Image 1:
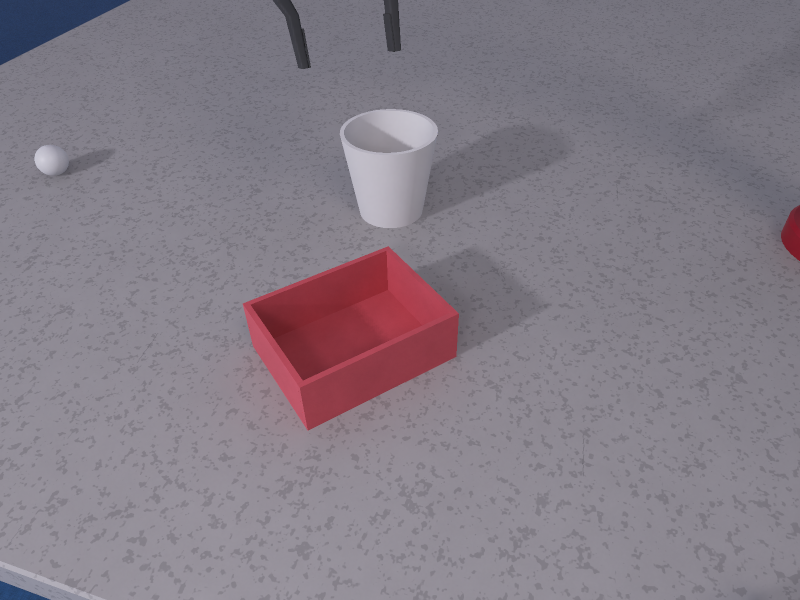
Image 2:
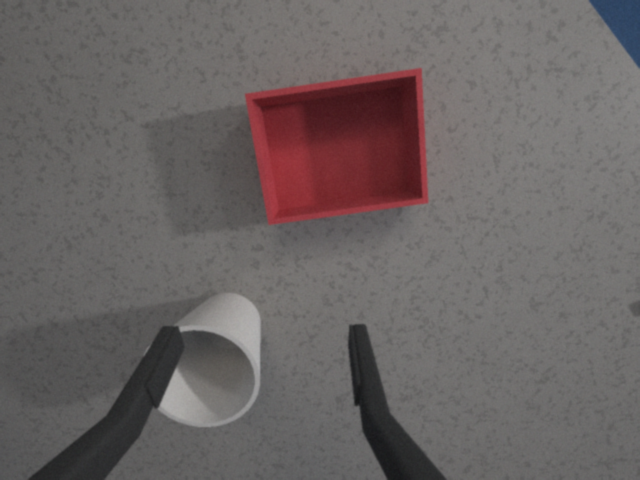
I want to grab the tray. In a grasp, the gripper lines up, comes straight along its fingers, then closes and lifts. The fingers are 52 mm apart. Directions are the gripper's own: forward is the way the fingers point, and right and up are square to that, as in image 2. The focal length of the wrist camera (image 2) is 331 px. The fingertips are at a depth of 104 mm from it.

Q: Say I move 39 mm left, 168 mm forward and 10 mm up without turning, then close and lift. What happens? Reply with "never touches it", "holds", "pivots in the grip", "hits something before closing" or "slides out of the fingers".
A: holds
